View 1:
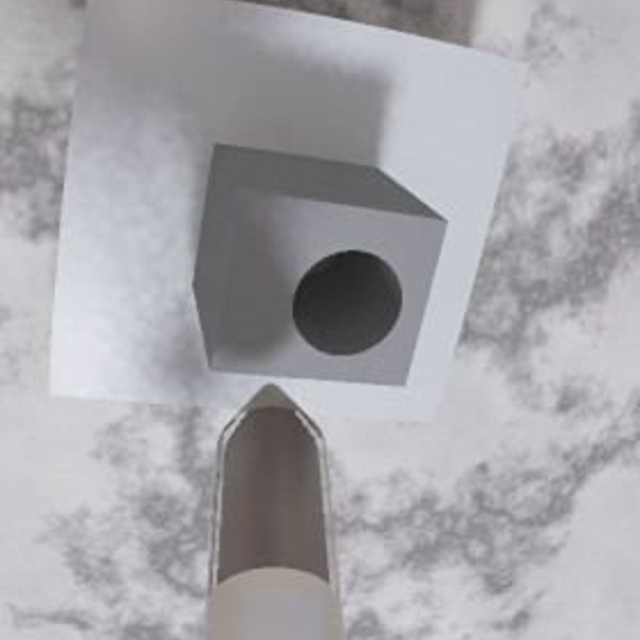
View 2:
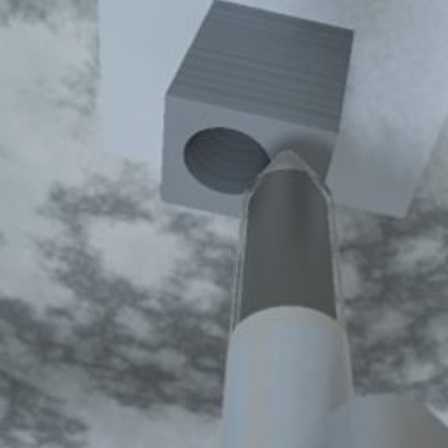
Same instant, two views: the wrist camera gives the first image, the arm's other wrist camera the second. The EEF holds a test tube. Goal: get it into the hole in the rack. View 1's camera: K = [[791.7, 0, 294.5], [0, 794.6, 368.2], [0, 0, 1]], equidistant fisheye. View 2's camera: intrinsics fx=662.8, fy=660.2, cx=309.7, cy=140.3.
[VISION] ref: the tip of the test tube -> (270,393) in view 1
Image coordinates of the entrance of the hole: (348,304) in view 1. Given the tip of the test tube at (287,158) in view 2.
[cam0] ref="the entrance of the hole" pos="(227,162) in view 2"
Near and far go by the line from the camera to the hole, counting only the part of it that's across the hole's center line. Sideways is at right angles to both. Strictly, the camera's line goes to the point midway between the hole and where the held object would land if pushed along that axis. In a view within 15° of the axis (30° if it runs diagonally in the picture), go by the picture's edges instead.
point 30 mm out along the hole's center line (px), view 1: (397,378)
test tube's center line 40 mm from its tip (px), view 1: (273,560)
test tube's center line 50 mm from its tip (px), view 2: (288,350)
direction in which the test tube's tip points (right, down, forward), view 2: [-0.03, -0.55, 0.84]
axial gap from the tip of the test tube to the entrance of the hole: 10 mm
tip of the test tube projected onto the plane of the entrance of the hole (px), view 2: (294,129)
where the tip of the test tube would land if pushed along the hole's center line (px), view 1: (262,368)
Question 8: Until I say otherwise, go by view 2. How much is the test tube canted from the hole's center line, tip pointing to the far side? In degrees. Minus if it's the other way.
9
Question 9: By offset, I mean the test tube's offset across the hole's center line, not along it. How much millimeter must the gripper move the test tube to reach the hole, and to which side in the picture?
13 mm to the left
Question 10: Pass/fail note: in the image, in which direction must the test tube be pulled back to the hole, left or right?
Left
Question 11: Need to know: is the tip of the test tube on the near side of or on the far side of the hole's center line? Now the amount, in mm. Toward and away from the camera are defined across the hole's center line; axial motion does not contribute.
near side, 16 mm
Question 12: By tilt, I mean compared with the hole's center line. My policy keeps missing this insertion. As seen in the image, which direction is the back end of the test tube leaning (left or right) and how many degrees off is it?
Right, 7 degrees
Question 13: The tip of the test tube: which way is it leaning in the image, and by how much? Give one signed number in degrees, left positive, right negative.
7°
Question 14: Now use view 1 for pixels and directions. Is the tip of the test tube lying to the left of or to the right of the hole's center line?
left
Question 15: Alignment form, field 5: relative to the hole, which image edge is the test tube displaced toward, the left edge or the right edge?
Left edge
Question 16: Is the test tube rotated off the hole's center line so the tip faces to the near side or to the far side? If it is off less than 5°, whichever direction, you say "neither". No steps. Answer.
neither
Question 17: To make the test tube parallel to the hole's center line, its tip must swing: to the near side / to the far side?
far side
